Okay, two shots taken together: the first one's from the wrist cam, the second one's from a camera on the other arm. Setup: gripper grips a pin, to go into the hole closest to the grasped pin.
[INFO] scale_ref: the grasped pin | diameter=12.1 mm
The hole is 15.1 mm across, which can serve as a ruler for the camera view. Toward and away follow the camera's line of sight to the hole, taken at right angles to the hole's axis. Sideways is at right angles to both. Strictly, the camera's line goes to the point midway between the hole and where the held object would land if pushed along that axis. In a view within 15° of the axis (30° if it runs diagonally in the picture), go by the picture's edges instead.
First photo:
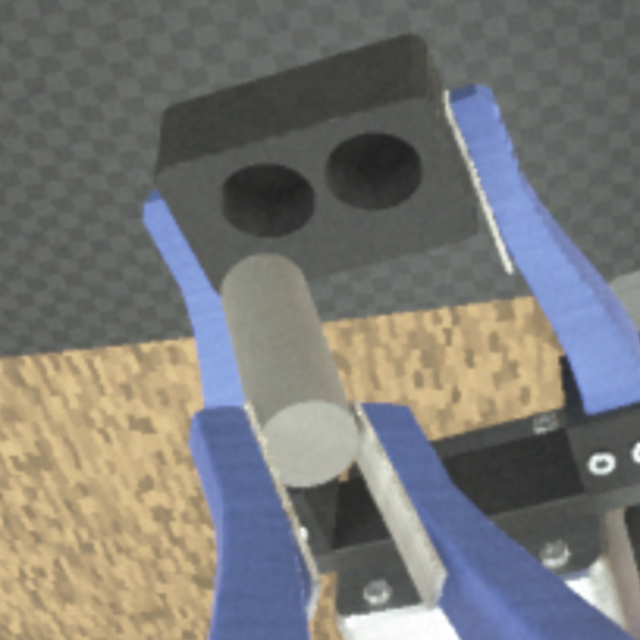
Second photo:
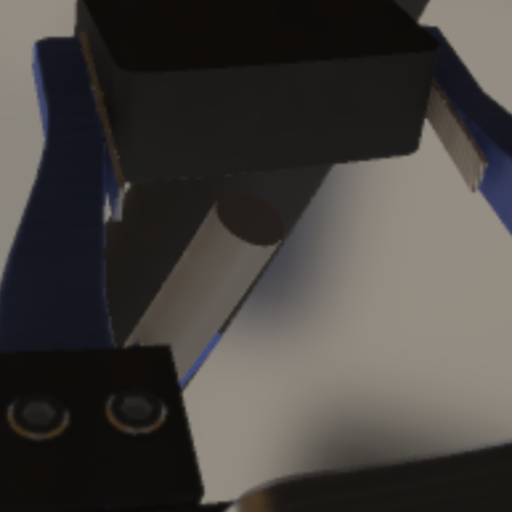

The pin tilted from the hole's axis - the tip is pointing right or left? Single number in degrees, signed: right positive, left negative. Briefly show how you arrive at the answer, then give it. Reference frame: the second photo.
Tip at (250, 218)
30 mm back along its center line: (170, 336)
If it were straight, that would be at (223, 360)
The difference has a component of 56.6 px left
At about 5.81 px/mm, that's 56.6 / 5.81 = 9.7 mm
Its rear end leans asin(9.7 / 30) = 19° that way, so its tip points right
=> 19
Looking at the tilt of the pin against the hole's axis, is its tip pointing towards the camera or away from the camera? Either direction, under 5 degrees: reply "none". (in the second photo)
none
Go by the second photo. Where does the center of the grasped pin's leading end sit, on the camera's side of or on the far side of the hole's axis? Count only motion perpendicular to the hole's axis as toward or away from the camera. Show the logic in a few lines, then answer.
The second photo: tip at (250, 218), hole at (279, 102)
The first photo: tip at (263, 292), hole at (267, 201)
Let g be the gap along the axis, d the offset away from the second photo's camera, and s the offset to the right in the second photo
s ≈ -1.6 mm
In the second photo it looks 18.6 mm out along the axis: 0.89 g - 0.46 d = 18.6
In the first photo it looks 0.1 mm across the axis (right is positive): -0.73 d - 0.68 s = 0.1
Solving: g = 21.6 mm, d = 1.4 mm
=> Far side
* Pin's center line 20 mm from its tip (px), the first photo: (285, 368)
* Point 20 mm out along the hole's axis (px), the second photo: (261, 215)
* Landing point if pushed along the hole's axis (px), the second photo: (269, 96)
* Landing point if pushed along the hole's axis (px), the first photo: (268, 190)
